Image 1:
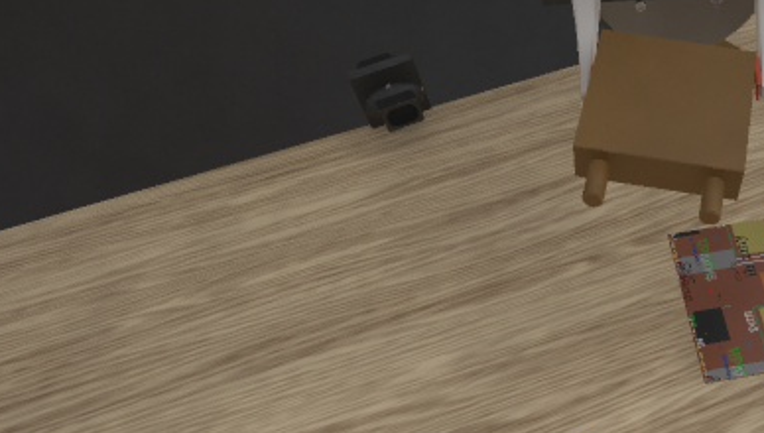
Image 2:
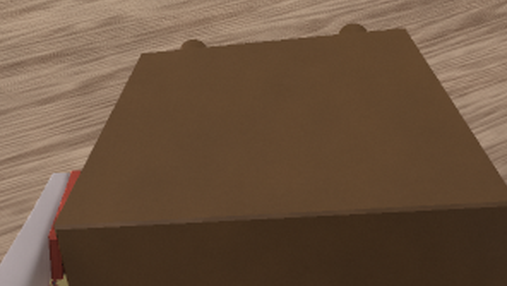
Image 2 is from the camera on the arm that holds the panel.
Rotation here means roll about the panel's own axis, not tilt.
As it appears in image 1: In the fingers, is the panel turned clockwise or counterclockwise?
Clockwise
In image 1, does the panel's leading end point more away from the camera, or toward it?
Toward
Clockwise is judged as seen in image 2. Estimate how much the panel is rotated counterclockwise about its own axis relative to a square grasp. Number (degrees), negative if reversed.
9
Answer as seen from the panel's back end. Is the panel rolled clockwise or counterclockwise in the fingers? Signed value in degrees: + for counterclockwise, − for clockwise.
9
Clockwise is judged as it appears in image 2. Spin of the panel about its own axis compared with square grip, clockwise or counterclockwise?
Counterclockwise
